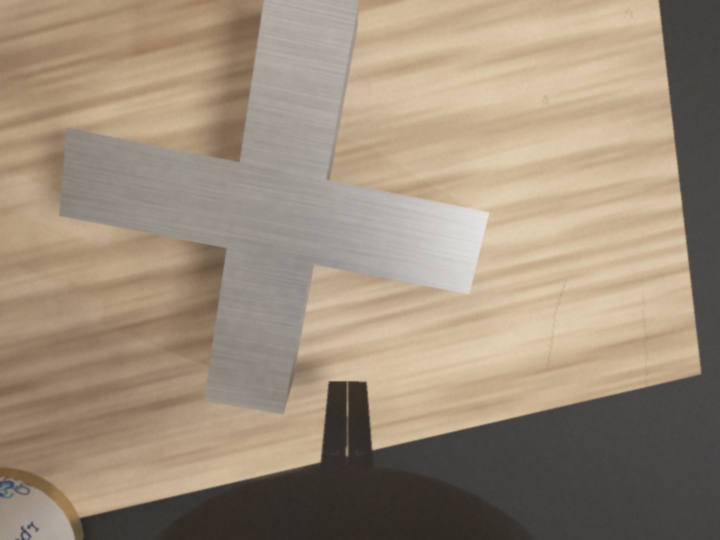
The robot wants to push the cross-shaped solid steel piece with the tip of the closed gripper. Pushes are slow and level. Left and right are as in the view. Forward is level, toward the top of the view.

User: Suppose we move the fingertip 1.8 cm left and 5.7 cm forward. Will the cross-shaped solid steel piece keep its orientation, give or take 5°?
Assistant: Yes.

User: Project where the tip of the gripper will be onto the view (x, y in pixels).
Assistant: (285, 210)

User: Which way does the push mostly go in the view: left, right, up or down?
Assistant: up

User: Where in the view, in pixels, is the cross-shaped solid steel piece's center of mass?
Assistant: (281, 212)

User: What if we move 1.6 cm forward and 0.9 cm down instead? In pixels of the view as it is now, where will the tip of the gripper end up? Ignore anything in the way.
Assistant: (347, 335)

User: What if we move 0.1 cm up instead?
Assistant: (347, 397)

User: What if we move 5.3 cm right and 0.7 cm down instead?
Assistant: (510, 385)
